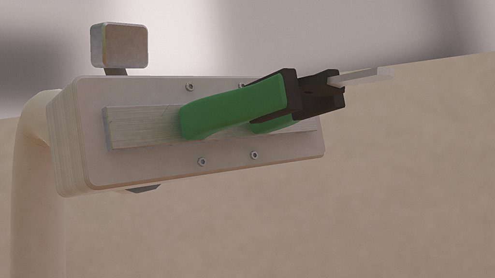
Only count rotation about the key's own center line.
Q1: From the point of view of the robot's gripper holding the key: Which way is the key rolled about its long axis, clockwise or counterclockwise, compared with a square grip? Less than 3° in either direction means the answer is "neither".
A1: counterclockwise
